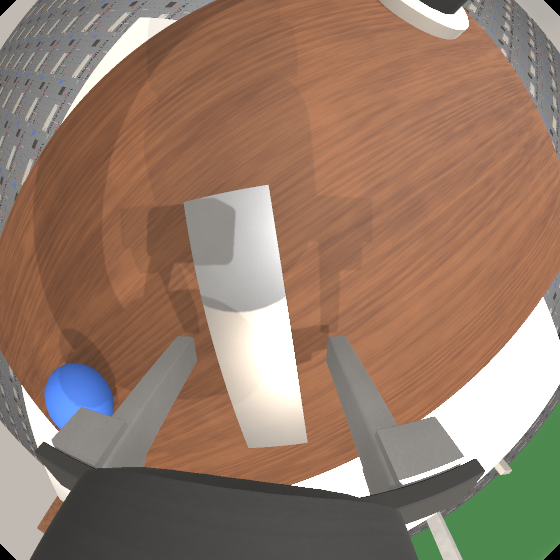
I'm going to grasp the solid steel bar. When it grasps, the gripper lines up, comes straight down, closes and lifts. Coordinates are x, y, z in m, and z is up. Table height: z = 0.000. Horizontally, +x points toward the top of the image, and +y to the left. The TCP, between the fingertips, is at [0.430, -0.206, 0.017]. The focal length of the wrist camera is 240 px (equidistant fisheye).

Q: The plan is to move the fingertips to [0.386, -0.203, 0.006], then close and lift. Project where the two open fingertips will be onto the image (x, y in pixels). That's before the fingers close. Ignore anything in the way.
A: [206, 396] and [312, 397]

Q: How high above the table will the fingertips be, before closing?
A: 0.006 m

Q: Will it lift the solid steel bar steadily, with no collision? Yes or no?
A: No
